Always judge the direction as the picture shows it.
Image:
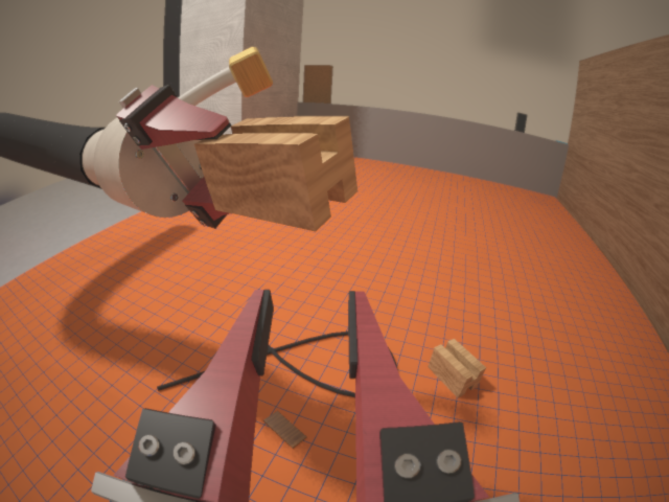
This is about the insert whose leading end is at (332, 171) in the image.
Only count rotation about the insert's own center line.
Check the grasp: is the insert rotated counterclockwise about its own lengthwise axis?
No
